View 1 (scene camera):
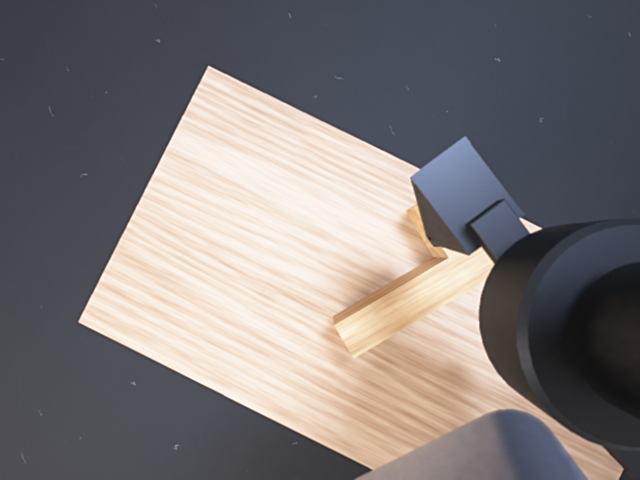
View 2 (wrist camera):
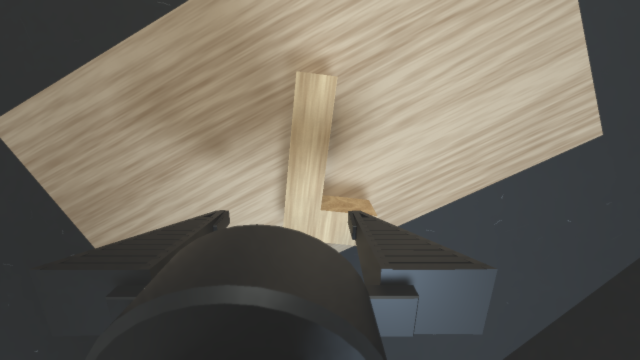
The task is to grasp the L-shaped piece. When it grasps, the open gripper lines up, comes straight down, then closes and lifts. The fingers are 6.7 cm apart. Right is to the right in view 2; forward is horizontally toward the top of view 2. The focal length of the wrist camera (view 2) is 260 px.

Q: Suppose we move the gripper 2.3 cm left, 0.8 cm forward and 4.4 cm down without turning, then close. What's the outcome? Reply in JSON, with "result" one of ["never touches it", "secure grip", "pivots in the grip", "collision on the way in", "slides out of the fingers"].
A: {"result": "collision on the way in"}

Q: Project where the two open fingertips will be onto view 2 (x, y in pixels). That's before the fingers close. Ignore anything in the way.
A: (216, 180) and (309, 180)

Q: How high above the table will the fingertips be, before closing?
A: 0.9 cm

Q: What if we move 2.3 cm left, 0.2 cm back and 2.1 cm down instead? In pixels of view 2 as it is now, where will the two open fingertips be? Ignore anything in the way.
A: (205, 206) and (308, 206)

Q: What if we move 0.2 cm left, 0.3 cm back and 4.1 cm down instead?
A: (245, 196) and (338, 196)

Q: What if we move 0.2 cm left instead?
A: (226, 216) and (344, 216)
